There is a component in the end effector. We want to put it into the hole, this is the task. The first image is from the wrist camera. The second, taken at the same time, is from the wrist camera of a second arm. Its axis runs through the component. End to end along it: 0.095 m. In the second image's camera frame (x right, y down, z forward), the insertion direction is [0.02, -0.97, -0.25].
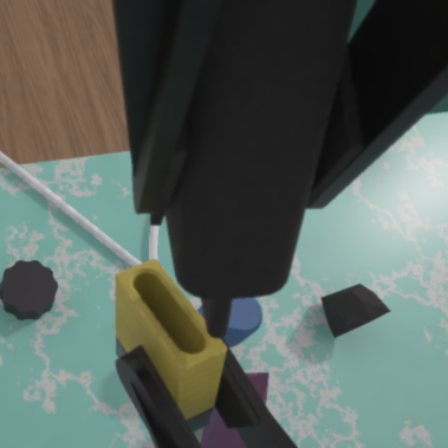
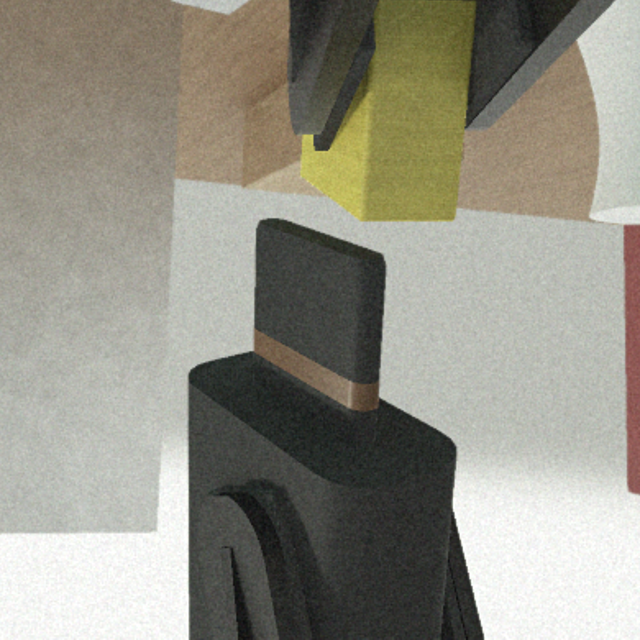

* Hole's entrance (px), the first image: [167, 309]
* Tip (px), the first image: [209, 297]
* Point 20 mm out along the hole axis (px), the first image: [172, 261]
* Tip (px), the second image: [316, 237]
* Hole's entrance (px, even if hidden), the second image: [368, 196]
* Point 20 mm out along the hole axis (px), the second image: [359, 311]
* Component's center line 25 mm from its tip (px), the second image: [311, 381]
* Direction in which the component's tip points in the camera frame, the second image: [-0.01, -0.96, -0.27]
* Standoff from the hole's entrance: 6 mm
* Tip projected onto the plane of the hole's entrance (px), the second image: [318, 203]
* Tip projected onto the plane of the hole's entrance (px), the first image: [207, 310]
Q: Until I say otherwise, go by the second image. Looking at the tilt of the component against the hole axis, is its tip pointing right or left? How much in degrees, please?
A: 1.1° left
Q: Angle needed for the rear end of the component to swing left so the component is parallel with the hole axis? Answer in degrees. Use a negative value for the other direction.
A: +1.1
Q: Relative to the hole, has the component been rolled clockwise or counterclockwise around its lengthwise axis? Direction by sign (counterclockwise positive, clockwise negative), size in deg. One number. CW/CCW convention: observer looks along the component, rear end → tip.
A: -24.8
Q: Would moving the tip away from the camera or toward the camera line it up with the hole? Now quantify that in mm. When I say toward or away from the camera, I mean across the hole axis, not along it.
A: 8 mm away
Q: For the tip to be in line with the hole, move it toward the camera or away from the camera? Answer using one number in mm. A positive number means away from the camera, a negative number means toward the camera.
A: +8
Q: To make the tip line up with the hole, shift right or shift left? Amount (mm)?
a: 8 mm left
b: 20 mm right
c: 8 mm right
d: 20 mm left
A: c
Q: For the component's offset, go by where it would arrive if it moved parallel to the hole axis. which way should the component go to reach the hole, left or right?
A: right
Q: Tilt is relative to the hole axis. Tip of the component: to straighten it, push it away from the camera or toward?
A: Away
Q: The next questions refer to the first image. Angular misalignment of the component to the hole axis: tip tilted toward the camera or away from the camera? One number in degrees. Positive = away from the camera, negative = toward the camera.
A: -0.1
